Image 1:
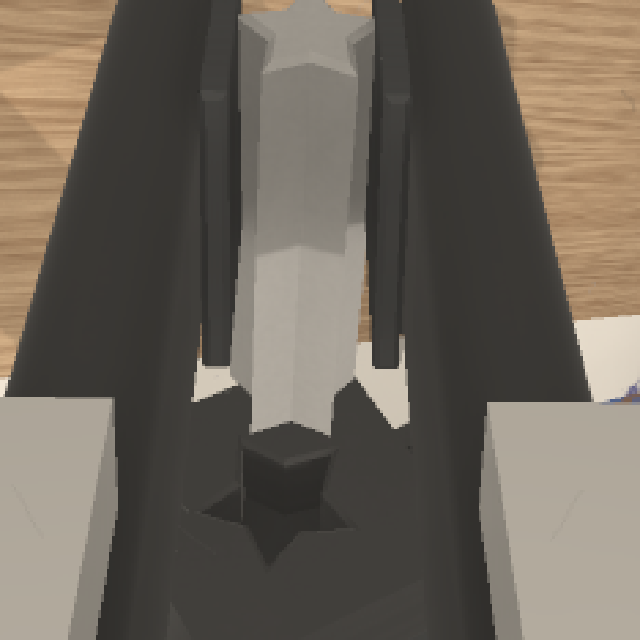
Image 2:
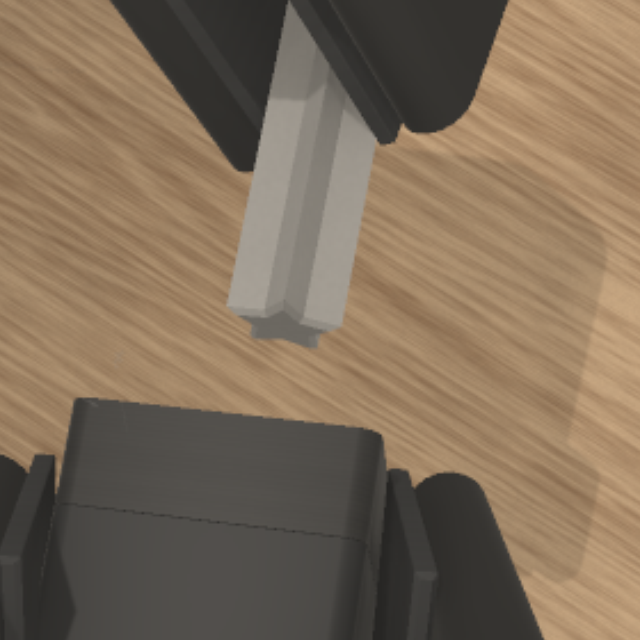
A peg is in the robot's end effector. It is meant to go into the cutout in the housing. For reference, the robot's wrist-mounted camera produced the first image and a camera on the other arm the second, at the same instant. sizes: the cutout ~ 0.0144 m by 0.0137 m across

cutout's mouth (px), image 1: (278, 497)
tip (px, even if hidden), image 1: (291, 396)
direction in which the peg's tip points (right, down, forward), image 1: [-0.07, 0.73, 0.68]
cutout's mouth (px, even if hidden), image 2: (245, 462)
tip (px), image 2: (282, 329)
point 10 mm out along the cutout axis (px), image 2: (261, 366)
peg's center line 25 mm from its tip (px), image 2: (327, 101)
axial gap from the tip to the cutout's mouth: 14.3 mm
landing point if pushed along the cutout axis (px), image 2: (260, 465)
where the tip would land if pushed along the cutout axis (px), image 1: (290, 489)

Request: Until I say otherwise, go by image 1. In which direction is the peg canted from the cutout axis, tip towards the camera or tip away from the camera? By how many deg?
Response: towards, 1°

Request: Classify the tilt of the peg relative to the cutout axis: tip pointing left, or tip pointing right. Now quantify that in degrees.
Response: left, 2°

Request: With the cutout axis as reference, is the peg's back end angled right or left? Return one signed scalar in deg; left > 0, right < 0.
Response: -2

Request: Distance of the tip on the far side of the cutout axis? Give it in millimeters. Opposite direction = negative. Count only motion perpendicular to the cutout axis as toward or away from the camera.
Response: 1.0

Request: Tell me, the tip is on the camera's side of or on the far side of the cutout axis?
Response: far side

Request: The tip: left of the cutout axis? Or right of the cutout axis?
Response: right

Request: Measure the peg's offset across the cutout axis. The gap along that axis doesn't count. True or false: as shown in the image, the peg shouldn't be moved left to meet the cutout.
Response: False
